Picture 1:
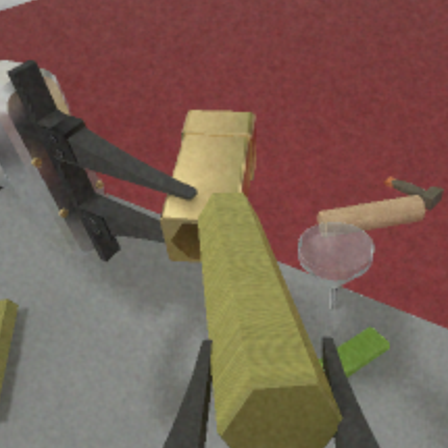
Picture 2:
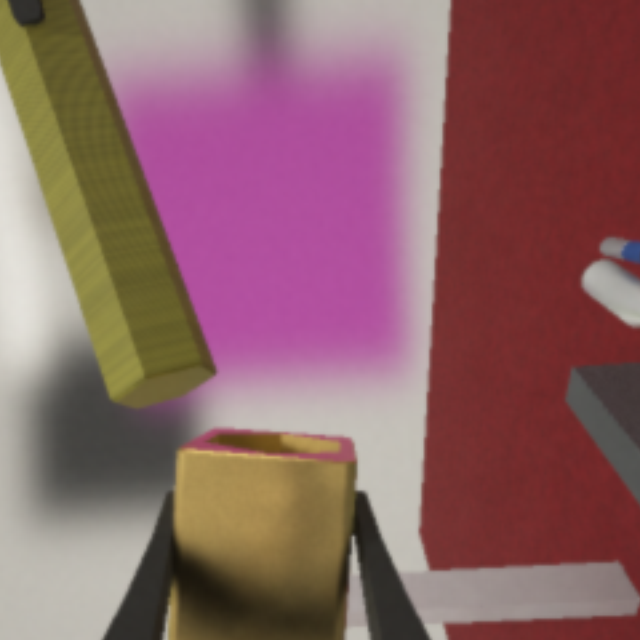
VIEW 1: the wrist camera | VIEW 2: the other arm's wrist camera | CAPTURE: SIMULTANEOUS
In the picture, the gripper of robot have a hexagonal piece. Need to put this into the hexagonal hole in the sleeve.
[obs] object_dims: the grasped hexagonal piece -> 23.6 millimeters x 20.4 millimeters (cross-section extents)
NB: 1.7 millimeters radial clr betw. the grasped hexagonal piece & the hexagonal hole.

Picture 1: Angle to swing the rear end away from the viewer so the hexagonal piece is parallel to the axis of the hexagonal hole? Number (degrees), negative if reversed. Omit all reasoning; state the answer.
28
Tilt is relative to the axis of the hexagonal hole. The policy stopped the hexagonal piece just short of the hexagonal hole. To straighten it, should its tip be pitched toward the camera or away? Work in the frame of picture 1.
Its tip should be pitched toward the camera.
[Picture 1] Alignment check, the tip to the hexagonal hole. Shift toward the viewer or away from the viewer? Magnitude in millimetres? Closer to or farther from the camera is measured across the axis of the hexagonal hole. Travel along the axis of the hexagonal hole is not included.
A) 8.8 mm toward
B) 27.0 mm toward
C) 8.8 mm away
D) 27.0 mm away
D
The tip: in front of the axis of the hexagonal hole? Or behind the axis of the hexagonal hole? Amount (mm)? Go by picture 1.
27.0 mm in front
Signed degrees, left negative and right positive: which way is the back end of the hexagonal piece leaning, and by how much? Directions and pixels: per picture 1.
+7°
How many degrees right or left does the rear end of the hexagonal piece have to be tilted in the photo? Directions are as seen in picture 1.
7° left.
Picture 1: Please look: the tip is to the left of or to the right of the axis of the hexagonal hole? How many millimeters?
8.9 mm right
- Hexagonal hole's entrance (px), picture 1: [201, 242]
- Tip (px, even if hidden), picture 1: [227, 217]
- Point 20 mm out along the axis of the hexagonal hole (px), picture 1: [194, 278]
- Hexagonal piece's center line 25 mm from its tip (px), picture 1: [234, 241]
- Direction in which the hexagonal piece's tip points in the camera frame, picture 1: [-0.15, -0.38, 0.91]
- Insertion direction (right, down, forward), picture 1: [0.07, -0.75, 0.66]
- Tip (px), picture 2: [167, 388]
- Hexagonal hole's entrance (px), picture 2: [275, 442]
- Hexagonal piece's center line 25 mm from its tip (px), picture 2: [130, 283]
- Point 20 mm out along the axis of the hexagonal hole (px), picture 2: [281, 333]
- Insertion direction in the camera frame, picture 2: [-0.06, 1.00, 0.07]
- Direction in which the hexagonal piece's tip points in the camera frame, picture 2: [0.35, 0.92, -0.20]
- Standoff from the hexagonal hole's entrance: 7.7 mm
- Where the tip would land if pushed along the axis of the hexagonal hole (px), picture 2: [165, 424]
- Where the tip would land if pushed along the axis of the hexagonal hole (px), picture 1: [230, 203]
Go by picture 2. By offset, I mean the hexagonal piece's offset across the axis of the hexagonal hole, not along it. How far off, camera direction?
18.4 mm too far from the camera.
